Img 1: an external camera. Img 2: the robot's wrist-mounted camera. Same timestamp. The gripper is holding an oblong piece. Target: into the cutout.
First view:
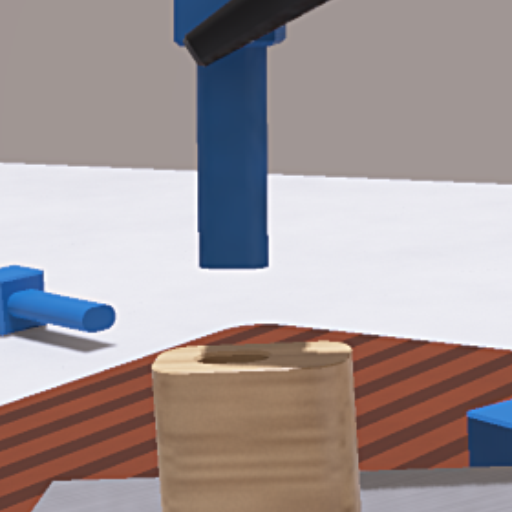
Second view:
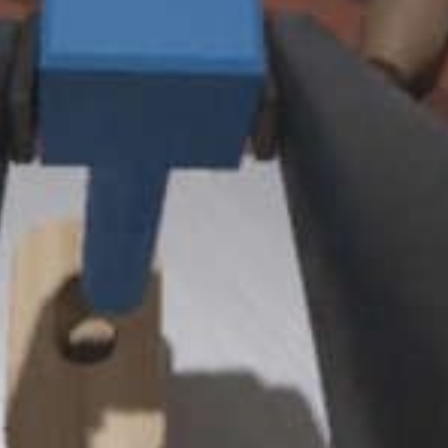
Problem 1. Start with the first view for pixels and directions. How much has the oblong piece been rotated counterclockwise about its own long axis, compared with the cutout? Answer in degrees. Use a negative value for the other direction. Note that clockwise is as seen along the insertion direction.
0

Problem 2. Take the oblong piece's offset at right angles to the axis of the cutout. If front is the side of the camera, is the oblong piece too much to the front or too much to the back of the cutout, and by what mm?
Too much to the back, 4.5 mm.

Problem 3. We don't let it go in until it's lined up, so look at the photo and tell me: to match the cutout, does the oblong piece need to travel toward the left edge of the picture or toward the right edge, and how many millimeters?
Toward the left edge, 1.3 mm

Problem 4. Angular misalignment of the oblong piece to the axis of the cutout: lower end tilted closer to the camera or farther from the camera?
Closer

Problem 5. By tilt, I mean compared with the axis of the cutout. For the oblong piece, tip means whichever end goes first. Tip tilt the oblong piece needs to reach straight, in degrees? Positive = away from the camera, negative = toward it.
+4°

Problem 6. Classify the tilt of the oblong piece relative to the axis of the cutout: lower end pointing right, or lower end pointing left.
Left

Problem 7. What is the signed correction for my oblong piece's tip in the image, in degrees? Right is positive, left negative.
3°
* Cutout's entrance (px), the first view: (232, 356)
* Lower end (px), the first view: (233, 266)
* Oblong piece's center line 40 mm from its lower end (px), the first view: (231, 68)
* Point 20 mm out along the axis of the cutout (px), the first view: (226, 259)
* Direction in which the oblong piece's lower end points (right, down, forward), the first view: [0.01, 1.00, 0.07]
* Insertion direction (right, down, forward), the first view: [0.06, 0.99, 0.14]
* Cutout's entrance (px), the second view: (85, 315)
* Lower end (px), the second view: (115, 264)
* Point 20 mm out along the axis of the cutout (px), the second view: (79, 251)
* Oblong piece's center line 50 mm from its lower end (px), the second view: (141, 61)
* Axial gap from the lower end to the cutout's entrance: 17.5 mm
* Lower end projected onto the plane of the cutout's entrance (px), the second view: (118, 319)
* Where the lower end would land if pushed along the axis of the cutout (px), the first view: (239, 351)

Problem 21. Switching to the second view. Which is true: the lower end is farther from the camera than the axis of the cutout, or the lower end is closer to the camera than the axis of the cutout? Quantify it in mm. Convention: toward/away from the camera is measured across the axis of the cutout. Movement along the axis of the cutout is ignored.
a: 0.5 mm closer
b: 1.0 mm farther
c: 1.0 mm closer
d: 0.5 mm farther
c

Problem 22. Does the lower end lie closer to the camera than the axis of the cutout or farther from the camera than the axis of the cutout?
Closer
